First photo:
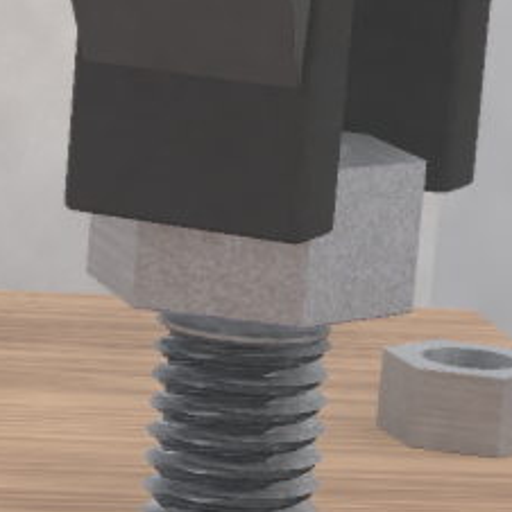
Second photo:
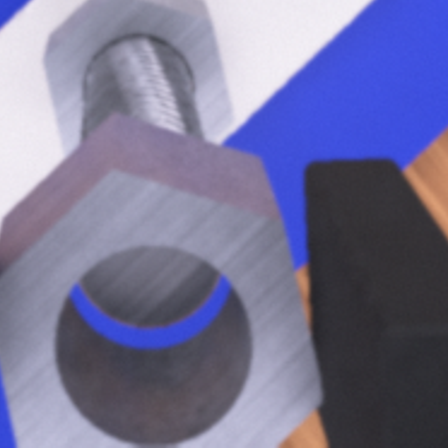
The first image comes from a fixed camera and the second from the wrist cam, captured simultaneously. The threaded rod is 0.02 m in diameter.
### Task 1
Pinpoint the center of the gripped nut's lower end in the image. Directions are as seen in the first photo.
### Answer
(247, 293)

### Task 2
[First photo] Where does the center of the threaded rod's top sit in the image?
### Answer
(245, 315)

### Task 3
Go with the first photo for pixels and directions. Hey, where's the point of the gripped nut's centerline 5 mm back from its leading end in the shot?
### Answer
(251, 249)

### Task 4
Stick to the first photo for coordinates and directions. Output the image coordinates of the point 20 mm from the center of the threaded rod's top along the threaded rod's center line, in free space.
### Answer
(260, 137)

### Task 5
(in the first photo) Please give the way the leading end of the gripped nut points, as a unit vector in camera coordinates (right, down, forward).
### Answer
[-0.08, 0.98, 0.16]

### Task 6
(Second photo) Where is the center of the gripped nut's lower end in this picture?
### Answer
(148, 261)

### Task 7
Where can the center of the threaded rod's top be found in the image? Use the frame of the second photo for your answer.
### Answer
(148, 251)

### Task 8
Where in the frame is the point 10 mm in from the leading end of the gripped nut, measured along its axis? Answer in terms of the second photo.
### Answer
(151, 308)

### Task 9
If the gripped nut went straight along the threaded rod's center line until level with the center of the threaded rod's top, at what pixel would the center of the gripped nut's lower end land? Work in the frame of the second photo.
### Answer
(148, 251)

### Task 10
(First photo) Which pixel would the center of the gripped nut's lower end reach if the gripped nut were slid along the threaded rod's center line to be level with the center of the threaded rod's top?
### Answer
(245, 315)
